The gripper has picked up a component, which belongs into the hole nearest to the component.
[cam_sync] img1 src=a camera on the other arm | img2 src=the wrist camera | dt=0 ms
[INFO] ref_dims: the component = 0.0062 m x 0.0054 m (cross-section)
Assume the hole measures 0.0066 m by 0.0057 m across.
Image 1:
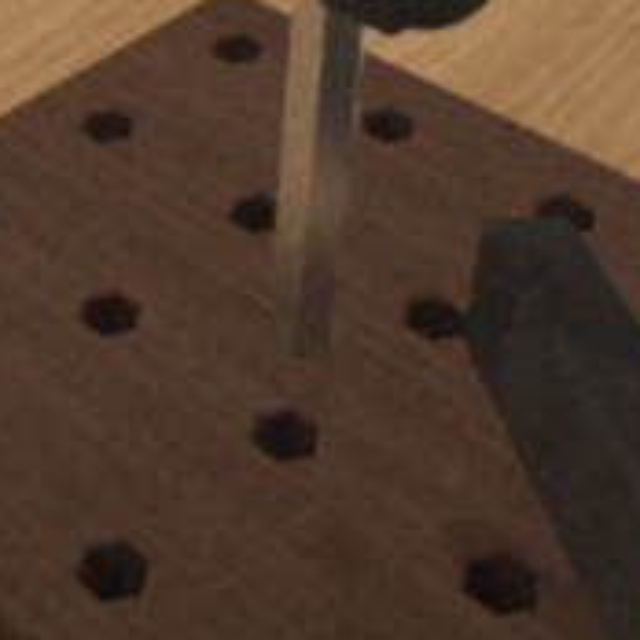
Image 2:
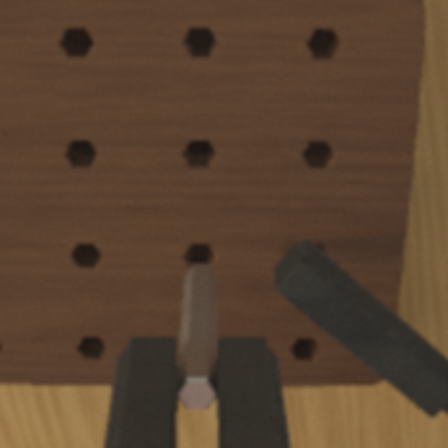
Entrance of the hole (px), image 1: [286, 434]
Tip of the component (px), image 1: [300, 342]
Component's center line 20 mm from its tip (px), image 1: [317, 153]
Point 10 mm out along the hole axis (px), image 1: [289, 354]
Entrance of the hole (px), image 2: [199, 257]
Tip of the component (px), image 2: [201, 276]
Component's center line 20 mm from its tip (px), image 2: [199, 321]
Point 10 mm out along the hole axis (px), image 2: [199, 279]
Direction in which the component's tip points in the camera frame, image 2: [0.00, -0.36, 0.93]
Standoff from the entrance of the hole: 10.9 mm
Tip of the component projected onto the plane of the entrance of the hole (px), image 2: [201, 252]
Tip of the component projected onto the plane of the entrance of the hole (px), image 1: [296, 430]

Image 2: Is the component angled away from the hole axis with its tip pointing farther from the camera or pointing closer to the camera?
Farther

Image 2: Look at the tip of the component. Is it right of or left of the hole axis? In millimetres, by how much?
0.3 mm right

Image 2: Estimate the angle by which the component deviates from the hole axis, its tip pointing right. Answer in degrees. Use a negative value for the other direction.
1

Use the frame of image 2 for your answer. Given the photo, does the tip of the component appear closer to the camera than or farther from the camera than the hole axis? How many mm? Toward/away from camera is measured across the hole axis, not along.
1.0 mm closer

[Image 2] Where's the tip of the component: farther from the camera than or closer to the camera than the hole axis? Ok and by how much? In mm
1.0 mm closer
